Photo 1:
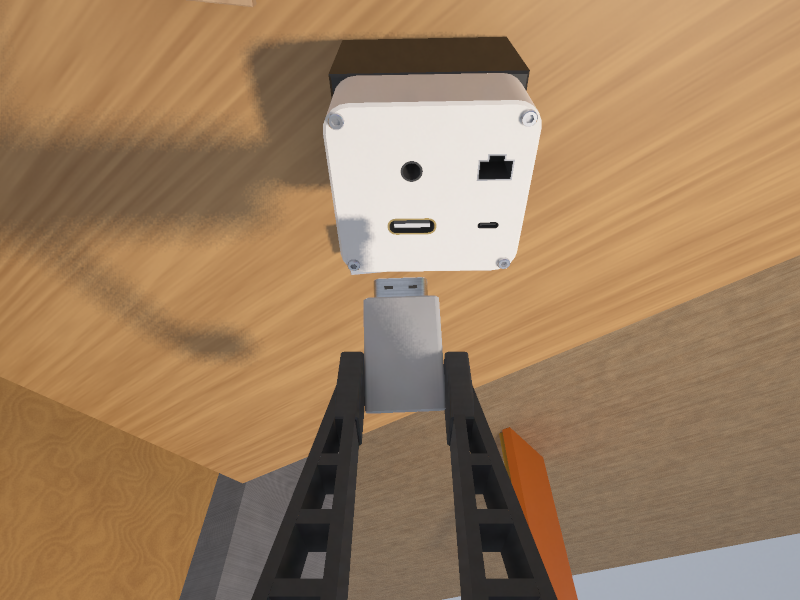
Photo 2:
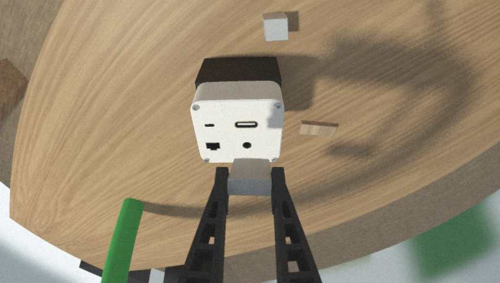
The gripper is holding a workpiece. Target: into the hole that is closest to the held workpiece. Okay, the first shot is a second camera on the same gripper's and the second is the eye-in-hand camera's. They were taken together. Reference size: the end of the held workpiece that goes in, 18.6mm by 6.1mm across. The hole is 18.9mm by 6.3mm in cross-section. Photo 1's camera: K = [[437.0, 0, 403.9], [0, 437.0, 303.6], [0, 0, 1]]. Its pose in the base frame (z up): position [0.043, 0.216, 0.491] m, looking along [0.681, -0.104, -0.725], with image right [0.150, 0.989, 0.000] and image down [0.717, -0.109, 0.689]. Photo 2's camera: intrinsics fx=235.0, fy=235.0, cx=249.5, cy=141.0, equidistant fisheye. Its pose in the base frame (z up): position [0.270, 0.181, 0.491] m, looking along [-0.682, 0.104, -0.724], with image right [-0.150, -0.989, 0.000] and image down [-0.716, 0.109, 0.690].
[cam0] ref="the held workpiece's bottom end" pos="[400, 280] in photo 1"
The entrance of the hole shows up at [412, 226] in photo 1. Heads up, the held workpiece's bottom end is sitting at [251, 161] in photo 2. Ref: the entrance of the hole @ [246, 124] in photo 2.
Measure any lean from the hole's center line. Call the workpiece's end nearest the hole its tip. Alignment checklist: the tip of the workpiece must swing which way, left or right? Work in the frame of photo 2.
left

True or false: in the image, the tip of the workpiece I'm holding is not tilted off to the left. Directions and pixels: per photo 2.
True

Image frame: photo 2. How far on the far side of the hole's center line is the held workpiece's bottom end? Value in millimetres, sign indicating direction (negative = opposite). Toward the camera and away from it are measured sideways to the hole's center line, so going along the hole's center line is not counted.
3.4

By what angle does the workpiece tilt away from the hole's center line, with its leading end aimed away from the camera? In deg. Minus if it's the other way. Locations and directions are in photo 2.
29

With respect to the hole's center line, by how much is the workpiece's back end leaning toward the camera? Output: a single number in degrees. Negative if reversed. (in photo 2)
29

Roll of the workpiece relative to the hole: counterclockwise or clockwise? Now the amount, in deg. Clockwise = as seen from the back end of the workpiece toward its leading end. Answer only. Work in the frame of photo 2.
1° clockwise
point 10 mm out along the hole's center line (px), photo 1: [412, 240]
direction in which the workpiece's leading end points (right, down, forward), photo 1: [-0.04, -0.95, 0.31]
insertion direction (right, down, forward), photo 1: [0.00, -0.69, 0.72]
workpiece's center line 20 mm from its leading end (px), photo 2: [250, 171]
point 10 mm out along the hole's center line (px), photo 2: [246, 132]
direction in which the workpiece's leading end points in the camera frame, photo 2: [0.04, -0.26, 0.97]
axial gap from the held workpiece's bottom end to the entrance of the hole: 38.8 mm
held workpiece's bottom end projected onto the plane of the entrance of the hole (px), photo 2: [251, 127]
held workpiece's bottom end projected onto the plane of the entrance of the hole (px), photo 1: [400, 219]
